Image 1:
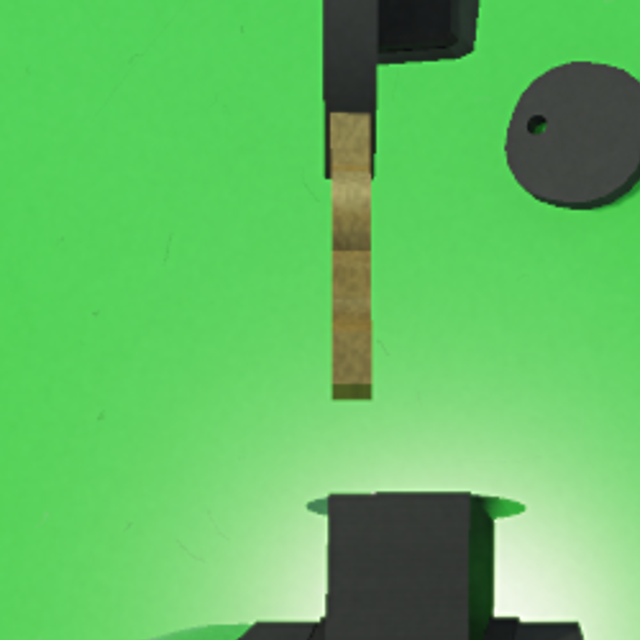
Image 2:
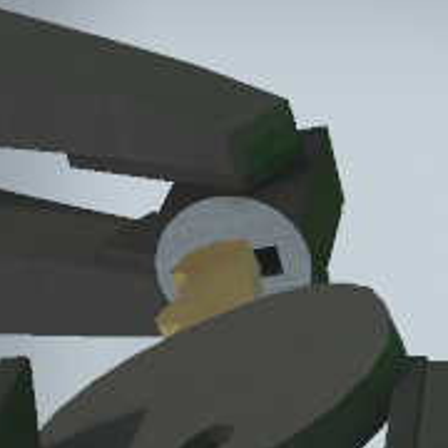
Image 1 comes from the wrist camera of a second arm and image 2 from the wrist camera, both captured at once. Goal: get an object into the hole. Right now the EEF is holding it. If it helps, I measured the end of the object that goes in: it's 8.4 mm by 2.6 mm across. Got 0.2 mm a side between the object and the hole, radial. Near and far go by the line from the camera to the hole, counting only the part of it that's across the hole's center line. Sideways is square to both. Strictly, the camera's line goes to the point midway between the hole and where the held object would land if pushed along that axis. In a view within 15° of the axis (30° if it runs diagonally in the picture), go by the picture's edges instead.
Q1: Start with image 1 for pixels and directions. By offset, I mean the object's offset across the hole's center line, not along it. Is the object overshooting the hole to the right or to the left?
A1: left
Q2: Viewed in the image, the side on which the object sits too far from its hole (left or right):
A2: Left
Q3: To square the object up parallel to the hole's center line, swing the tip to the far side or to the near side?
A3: Far side
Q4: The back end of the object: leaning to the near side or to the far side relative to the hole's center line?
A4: Far side
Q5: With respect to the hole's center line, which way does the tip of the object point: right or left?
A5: Right
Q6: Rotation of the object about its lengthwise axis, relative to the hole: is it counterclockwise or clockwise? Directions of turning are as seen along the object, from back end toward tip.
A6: Counterclockwise
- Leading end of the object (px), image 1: (352, 392)
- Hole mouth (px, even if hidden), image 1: (417, 508)
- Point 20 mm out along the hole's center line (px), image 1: (421, 219)
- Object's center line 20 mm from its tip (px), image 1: (349, 137)
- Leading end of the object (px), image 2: (207, 260)
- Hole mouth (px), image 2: (233, 267)
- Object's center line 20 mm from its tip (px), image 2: (211, 343)
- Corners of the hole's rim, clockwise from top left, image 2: (183, 260), (276, 245), (284, 274), (191, 289)
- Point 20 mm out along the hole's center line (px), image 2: (194, 371)
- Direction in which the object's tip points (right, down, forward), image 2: [-0.22, -0.26, 0.94]
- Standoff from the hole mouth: 8.0 mm
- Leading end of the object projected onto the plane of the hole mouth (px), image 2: (222, 224)
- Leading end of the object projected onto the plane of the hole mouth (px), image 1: (349, 509)
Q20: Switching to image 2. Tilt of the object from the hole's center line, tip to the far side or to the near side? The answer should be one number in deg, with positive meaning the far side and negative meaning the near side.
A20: 10
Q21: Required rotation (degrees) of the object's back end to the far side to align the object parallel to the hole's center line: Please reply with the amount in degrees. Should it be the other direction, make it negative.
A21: 10
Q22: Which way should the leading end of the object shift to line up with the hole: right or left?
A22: Right
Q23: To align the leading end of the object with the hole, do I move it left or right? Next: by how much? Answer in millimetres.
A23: 2.4 mm right
